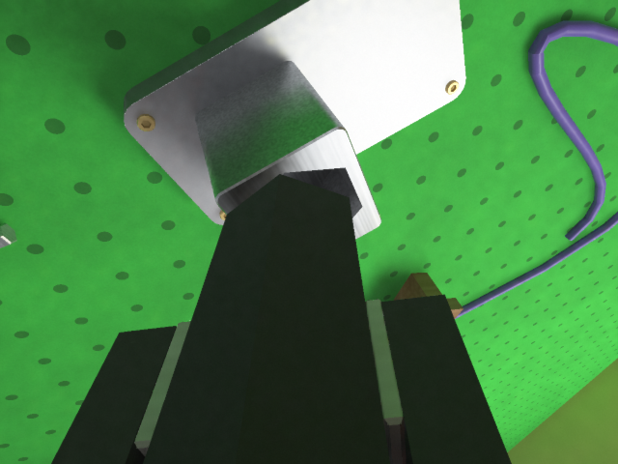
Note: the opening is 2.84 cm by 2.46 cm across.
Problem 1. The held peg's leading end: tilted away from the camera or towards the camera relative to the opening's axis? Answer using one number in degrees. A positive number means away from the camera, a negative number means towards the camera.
15
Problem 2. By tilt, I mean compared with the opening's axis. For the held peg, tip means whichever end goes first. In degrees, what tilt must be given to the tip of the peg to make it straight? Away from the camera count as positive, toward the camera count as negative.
-15°
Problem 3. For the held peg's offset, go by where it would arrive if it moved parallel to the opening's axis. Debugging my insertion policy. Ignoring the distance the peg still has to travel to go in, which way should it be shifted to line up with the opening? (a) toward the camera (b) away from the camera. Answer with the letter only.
b
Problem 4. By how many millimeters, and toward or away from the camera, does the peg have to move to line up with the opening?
6.8 mm away from the camera.
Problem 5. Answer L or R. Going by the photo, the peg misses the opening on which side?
L
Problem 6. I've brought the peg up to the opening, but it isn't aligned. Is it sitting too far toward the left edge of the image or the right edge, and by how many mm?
The left edge, 4.7 mm
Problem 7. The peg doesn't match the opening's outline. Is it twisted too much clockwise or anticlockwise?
clockwise
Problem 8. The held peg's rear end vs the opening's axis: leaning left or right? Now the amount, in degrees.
left, 15°
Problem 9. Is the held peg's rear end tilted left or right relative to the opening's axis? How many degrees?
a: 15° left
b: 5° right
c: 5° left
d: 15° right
a
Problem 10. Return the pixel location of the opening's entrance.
(309, 213)
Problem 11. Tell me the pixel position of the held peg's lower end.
(294, 231)
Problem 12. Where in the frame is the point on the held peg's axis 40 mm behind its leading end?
(281, 417)
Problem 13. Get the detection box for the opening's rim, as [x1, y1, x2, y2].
[253, 168, 360, 252]
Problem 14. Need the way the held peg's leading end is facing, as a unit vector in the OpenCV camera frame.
[-0.01, -0.57, 0.82]
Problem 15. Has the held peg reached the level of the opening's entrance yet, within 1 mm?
no
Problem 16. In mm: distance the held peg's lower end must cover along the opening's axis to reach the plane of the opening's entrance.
9.7 mm
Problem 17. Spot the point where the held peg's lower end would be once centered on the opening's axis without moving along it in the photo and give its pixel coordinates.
(323, 241)
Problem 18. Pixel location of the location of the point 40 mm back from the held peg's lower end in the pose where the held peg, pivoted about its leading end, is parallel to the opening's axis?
(377, 422)
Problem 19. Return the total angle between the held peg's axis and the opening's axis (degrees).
21°
